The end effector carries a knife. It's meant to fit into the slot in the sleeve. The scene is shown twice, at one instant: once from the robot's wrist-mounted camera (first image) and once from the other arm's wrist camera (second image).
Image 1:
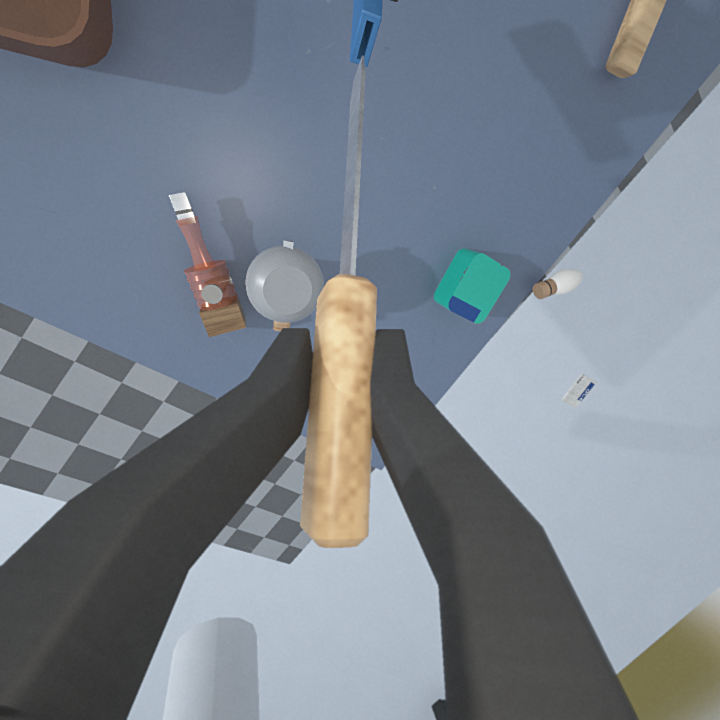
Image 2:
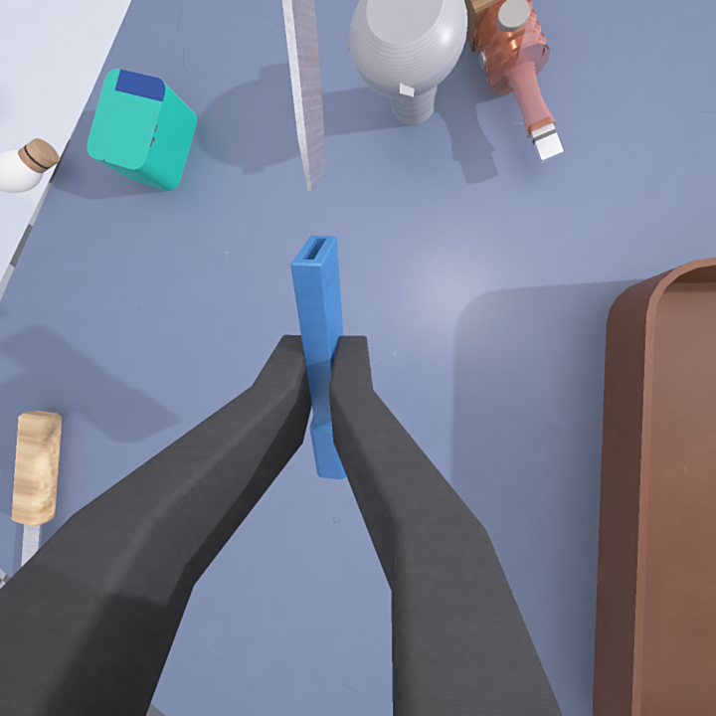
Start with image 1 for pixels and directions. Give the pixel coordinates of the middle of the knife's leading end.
[358, 68]

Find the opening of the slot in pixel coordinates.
[364, 41]

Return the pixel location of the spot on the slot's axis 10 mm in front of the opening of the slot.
[363, 66]

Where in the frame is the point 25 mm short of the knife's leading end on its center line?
[354, 135]

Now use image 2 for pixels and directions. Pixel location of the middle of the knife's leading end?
[316, 186]

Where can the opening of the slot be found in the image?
[315, 248]

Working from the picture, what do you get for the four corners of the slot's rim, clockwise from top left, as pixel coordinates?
[316, 238], [326, 238], [313, 259], [302, 259]

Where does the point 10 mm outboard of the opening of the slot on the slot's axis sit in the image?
[309, 196]

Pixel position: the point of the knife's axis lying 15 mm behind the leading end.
[307, 84]

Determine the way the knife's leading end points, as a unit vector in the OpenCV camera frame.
[0.02, 0.79, 0.62]

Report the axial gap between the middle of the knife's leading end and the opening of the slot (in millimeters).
12

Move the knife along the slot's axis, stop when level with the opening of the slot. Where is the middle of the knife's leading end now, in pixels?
[322, 248]

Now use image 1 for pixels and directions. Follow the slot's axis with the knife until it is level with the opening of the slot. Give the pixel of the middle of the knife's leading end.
[360, 39]

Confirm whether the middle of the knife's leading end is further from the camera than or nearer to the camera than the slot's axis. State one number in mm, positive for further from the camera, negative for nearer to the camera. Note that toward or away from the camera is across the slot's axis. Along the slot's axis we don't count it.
0

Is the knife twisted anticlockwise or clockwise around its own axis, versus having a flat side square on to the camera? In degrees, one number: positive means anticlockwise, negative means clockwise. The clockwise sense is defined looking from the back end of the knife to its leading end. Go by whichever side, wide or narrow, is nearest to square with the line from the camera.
-16

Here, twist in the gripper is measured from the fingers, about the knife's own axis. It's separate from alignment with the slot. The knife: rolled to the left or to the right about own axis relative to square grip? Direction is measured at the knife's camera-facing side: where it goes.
Right

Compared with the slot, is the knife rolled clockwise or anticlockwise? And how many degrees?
3° clockwise
